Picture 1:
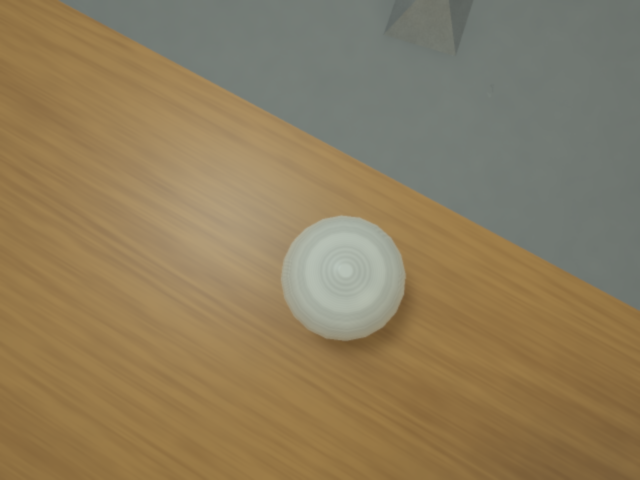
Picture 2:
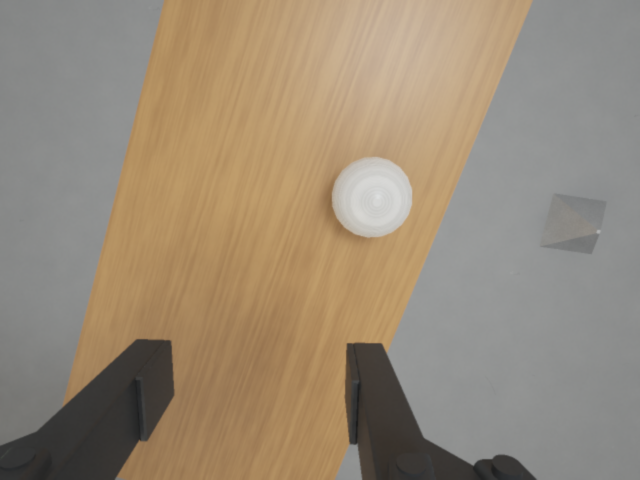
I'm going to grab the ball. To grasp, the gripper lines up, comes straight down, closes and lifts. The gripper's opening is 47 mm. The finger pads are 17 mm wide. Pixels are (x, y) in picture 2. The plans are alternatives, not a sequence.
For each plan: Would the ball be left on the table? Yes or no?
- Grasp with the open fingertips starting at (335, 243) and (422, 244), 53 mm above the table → Yes
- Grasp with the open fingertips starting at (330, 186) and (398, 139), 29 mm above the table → Yes
